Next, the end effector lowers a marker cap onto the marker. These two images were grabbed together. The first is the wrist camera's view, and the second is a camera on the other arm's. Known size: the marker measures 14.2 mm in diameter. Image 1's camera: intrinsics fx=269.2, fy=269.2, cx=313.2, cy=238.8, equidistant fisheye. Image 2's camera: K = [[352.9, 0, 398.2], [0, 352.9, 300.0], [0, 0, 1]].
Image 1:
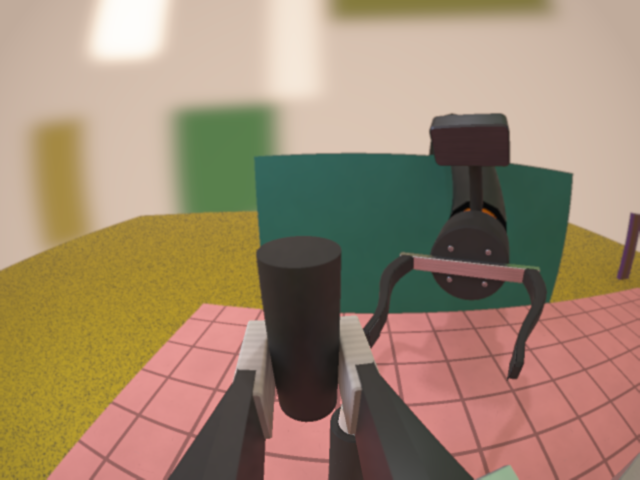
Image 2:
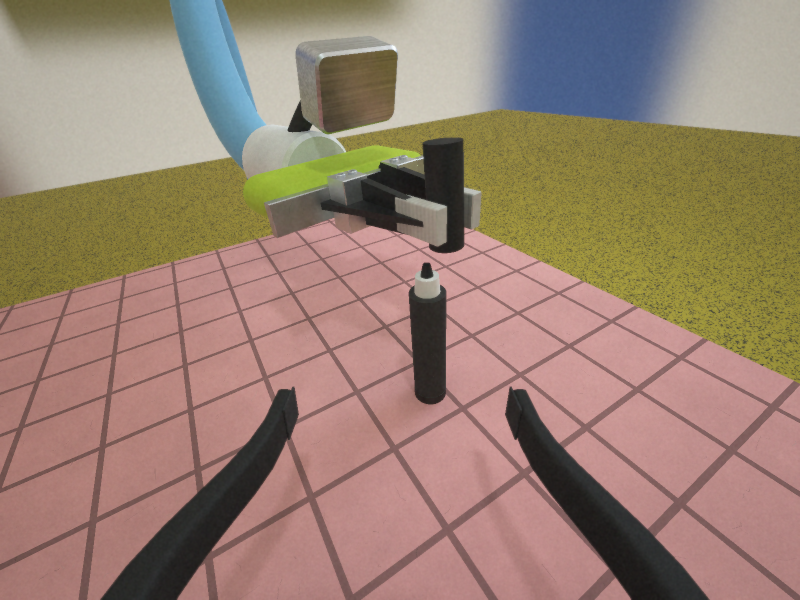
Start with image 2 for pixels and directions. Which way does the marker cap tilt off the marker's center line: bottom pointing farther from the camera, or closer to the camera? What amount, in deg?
2.5 degrees closer
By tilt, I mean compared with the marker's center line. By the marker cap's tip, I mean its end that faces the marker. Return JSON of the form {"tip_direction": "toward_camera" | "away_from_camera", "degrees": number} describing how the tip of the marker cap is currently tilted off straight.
{"tip_direction": "toward_camera", "degrees": 2.5}
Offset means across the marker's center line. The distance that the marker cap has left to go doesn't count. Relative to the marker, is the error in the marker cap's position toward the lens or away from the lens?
Away from the lens
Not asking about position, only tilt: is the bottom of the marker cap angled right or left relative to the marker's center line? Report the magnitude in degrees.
2.2 degrees right
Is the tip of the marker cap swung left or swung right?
It's swung right.
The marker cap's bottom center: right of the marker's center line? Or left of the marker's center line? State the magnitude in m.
0.0108 m right
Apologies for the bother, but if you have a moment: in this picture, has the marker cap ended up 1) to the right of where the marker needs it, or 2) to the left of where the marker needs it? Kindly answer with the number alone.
1
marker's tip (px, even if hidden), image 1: [360, 394]
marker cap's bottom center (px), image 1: [307, 399]
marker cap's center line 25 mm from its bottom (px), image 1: [304, 346]
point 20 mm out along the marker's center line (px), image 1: [364, 352]
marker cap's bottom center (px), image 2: [446, 246]
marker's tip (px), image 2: [426, 264]
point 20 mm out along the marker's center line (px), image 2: [425, 228]
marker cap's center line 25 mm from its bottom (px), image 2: [444, 201]
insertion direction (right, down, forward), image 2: [0.07, 0.82, 0.57]
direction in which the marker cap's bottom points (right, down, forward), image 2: [0.10, 0.84, 0.53]
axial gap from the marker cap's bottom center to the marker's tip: 0.0028 m
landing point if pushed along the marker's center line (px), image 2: [446, 250]
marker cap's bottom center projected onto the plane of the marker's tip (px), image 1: [308, 404]
